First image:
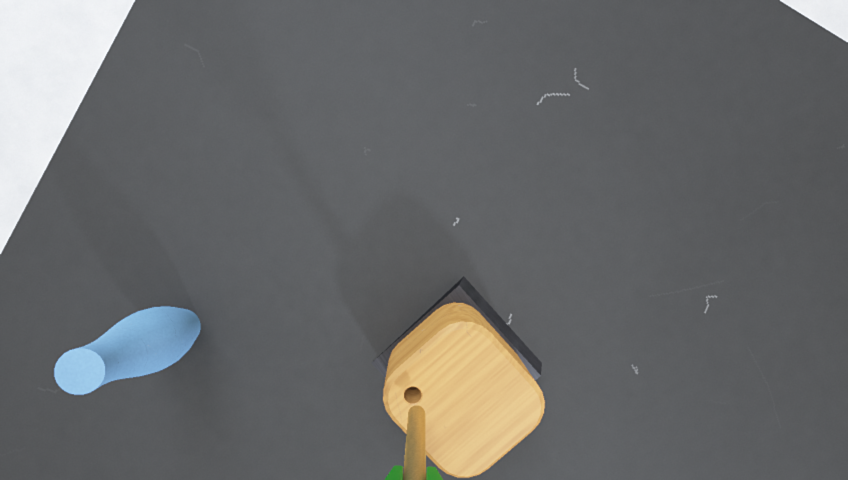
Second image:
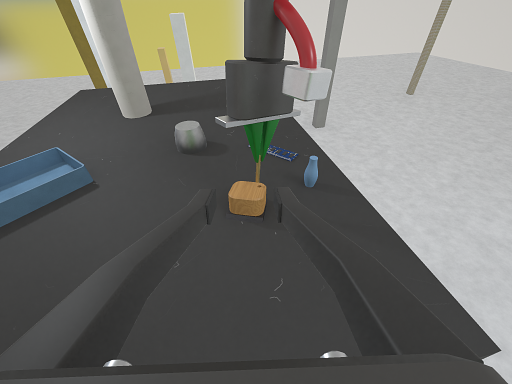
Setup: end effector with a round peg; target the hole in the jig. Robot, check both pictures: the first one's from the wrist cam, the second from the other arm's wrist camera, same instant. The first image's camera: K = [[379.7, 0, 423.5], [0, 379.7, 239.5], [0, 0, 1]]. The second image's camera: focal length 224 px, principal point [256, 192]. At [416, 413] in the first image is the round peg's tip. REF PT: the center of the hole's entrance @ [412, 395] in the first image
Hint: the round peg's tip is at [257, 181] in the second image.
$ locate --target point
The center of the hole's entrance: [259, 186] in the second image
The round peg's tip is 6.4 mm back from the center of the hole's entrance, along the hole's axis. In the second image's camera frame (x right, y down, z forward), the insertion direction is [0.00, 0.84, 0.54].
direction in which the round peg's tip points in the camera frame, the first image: [0.00, -0.04, 1.00]
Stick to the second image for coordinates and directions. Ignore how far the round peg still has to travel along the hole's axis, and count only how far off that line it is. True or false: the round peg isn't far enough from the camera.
False
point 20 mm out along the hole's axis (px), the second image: [259, 173]
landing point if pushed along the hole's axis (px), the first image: [416, 403]
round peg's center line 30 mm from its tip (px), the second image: [258, 162]
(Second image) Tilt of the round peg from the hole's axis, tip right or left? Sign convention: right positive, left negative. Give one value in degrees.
-2.5
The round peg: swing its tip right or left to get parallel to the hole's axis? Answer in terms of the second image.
right
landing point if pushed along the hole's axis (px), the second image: [257, 185]
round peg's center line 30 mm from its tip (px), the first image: [414, 476]
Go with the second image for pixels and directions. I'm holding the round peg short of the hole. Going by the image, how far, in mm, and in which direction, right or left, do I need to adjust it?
3 mm, right
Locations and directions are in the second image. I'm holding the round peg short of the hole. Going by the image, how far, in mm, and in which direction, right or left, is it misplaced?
3 mm, left
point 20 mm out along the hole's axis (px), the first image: [411, 430]
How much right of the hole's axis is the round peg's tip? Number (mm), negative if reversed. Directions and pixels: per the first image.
1
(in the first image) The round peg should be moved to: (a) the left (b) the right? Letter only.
a
